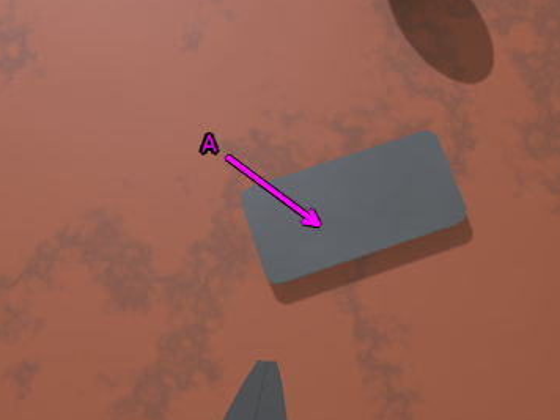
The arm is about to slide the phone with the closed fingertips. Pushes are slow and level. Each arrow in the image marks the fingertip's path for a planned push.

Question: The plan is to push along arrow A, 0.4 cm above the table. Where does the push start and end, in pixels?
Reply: From (228, 157) to (317, 224)

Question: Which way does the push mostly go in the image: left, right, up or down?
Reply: right

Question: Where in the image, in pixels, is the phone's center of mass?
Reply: (352, 206)

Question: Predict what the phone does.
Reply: It slides, and turns counterclockwise by about 30° (seen from above).
